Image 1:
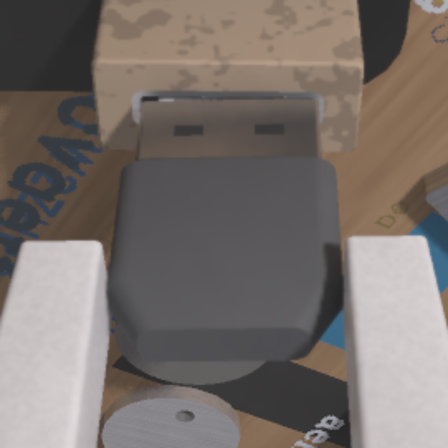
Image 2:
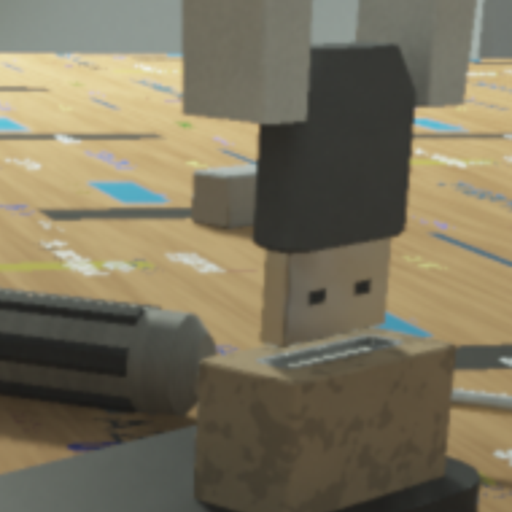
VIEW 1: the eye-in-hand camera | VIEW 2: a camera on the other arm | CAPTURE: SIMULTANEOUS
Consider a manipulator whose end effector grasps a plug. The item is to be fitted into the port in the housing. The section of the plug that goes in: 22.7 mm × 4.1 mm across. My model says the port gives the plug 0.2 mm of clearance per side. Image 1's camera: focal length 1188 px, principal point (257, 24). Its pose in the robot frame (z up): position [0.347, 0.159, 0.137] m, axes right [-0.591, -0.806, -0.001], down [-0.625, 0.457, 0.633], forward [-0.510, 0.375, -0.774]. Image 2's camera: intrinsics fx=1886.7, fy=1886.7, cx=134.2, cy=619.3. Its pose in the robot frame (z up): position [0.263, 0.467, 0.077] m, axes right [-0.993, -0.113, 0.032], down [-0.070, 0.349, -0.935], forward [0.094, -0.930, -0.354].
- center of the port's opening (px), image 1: (227, 109)
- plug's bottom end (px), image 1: (230, 110)
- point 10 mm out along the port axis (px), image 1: (226, 164)
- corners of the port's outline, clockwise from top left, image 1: (139, 95), (316, 97), (315, 122), (140, 120)
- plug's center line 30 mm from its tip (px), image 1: (225, 300)
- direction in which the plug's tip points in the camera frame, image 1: [0.00, -0.63, 0.77]
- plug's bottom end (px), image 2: (324, 333)
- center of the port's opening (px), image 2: (331, 351)
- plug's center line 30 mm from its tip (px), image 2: (340, 94)
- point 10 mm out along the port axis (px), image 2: (336, 274)
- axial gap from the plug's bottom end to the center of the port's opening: 2.0 mm
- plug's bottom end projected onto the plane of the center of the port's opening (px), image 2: (323, 348)
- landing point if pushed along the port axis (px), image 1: (230, 99)
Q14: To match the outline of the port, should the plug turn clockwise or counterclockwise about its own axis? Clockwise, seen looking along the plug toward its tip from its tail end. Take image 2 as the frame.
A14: clockwise
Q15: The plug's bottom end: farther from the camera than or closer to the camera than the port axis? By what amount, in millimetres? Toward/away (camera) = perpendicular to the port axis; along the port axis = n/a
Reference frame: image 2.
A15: farther, 1.3 mm
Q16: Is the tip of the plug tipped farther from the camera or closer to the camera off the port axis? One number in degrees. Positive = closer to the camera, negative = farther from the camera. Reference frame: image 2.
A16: 0
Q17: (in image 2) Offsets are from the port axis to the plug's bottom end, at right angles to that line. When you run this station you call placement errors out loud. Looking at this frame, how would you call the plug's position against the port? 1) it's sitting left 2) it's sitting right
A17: 1
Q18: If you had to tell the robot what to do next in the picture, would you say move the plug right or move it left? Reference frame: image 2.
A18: I'd say move it right.
